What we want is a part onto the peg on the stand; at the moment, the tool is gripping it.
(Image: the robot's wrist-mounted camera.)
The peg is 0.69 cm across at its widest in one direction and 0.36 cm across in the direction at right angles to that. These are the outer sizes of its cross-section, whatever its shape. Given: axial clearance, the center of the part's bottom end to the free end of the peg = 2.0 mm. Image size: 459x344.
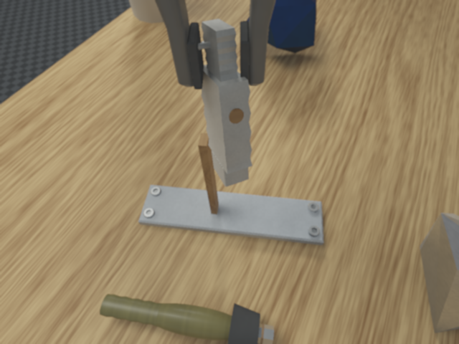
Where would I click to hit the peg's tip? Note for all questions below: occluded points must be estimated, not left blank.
(203, 139)
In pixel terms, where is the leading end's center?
(230, 173)
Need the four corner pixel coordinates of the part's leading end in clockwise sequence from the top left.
(213, 167), (235, 160), (249, 179), (225, 187)
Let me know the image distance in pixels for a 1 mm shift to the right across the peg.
2.4
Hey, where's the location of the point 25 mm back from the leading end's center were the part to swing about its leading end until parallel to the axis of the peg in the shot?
(228, 127)
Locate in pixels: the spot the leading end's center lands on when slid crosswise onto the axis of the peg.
(203, 136)
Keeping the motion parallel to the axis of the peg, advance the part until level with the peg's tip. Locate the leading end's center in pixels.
(231, 176)
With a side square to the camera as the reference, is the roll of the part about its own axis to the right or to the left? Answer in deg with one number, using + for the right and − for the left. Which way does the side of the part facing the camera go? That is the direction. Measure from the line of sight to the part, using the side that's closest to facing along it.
19
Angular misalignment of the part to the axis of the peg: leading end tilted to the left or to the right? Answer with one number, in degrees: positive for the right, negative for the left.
1
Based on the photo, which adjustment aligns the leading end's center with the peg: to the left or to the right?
Left
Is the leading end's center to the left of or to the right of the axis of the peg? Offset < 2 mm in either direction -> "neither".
Right
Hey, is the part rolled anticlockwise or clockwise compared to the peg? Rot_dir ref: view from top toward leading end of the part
Anticlockwise
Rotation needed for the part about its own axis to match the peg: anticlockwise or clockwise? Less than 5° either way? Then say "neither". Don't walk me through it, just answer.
Clockwise
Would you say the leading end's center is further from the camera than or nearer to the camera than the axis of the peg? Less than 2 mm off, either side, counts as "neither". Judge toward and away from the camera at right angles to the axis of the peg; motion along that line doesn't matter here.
Nearer
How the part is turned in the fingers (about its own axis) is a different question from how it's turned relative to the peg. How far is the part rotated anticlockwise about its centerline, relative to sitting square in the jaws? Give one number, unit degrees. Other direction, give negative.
24
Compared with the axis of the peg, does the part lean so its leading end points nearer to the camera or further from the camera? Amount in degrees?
16° nearer
